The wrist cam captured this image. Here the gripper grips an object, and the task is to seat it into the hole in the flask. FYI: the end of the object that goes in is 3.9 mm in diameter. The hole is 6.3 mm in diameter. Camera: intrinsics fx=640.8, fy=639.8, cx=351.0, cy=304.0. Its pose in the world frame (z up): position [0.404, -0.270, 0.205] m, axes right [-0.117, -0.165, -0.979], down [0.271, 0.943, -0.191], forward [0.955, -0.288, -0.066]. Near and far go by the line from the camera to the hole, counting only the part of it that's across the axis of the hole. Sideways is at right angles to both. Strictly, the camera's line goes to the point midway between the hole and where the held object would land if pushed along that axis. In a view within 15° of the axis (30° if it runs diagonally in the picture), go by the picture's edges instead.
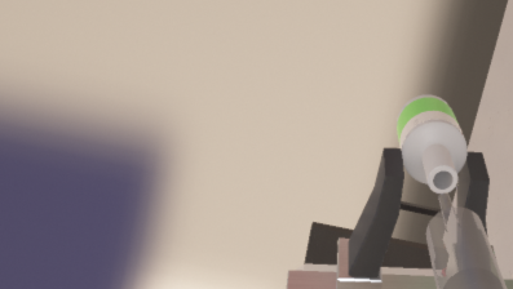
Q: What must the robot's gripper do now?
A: Shift the object 1 mm to the right and 3 mm away from the viewer. Then slide it straight in.
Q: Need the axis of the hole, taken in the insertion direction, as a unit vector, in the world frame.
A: [0.65, -0.76, 0.05]
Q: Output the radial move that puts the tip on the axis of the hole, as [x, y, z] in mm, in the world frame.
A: [1.8, 1.4, -2.7]
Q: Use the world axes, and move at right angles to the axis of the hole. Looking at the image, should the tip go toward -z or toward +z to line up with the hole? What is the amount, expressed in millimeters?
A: 3 mm -z
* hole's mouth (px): (443, 180)
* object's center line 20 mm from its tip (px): (453, 228)
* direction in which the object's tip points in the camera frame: [0.00, -0.55, 0.83]
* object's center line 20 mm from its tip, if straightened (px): (453, 227)
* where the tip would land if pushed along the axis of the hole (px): (436, 172)
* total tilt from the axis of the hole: 0 deg
